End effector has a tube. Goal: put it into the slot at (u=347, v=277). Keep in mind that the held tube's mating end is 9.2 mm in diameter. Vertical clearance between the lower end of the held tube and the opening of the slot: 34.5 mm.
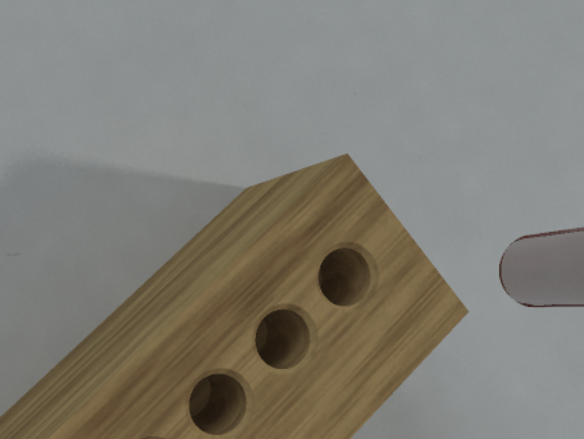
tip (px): (527,271)
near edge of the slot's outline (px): (321,278)
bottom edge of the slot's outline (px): (348,306)
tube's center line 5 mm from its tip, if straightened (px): (558,270)
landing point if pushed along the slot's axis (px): (377,276)
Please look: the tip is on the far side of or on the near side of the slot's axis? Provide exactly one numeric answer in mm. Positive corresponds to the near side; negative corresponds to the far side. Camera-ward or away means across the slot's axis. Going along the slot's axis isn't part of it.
-5.7
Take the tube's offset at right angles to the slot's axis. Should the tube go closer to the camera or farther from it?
Closer
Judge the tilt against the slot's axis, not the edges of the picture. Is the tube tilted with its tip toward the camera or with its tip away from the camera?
It's tilted 3° with its tip away from the camera.
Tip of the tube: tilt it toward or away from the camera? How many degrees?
Toward, 3°
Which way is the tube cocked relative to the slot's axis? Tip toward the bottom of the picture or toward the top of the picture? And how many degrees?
2° down
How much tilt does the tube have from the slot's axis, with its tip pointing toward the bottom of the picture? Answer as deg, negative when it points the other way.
2
